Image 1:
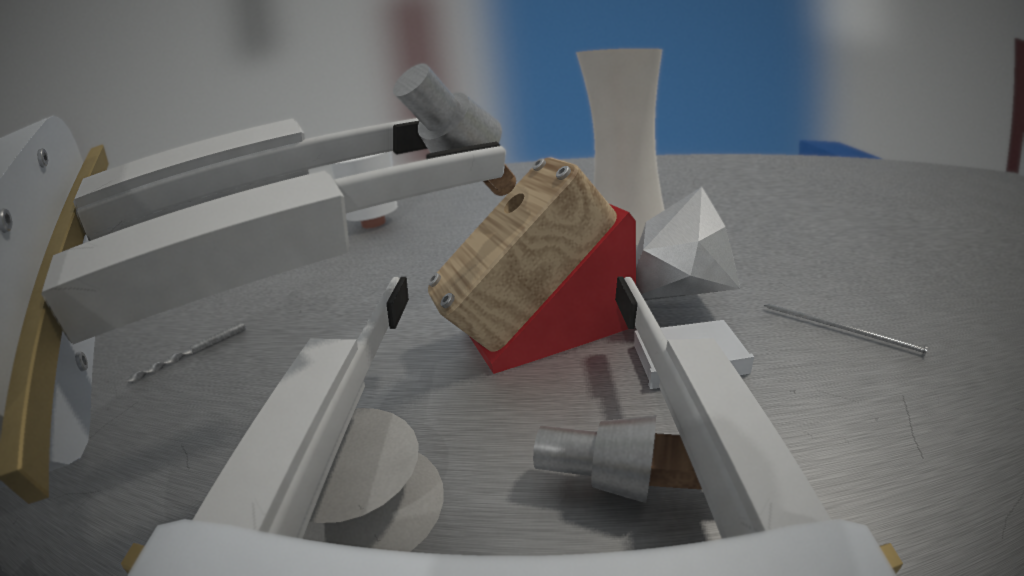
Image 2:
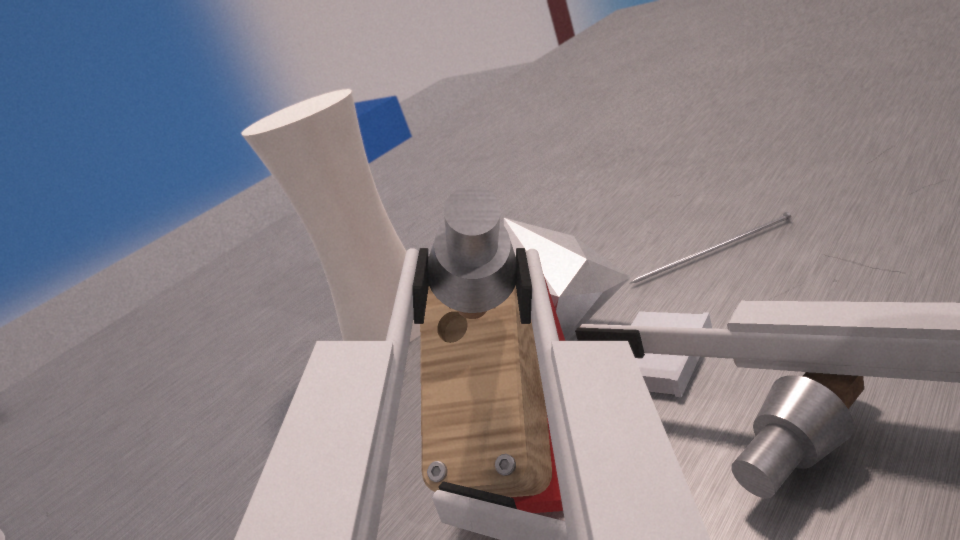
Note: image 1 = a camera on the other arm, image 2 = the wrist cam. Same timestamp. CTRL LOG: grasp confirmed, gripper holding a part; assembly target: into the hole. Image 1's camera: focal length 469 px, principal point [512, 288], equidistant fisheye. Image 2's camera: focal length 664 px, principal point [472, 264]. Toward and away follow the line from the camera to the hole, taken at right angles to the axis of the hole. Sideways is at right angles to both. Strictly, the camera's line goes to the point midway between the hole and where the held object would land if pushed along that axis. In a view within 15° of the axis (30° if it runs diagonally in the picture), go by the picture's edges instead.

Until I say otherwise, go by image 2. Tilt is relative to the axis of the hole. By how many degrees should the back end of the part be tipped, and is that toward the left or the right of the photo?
22°, toward the left.
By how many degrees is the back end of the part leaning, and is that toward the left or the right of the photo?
22°, toward the right.
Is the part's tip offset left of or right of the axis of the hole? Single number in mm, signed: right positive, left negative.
11.3
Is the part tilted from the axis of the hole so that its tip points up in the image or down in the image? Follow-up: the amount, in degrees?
1 deg down
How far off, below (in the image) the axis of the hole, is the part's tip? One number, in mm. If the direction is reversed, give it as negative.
-1.3
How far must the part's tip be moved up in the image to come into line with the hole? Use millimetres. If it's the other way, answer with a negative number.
-1.3
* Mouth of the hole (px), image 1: [514, 203]
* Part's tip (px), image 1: [504, 184]
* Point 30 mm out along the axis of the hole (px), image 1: [457, 147]
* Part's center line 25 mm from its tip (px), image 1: [464, 139]
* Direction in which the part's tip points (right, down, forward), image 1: [0.46, 0.38, 0.80]
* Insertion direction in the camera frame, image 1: [0.64, 0.56, 0.52]
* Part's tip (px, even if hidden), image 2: [472, 304]
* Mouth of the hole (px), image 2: [452, 326]
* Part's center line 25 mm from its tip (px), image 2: [472, 265]
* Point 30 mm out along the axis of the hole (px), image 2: [406, 292]
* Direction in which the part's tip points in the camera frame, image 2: [0.00, 0.42, 0.91]
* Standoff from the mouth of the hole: 12.4 mm
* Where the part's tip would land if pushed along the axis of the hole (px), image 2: [487, 318]
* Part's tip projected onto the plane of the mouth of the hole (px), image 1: [527, 208]
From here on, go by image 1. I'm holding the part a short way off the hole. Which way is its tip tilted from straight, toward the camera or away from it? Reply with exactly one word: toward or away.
away
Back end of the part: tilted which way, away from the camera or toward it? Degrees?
Toward the camera, 21°
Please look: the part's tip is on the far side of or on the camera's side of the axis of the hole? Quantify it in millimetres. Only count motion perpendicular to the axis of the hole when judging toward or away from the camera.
11.2 mm to the camera's side
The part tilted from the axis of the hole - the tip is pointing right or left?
Left
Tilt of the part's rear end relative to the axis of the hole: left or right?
Right
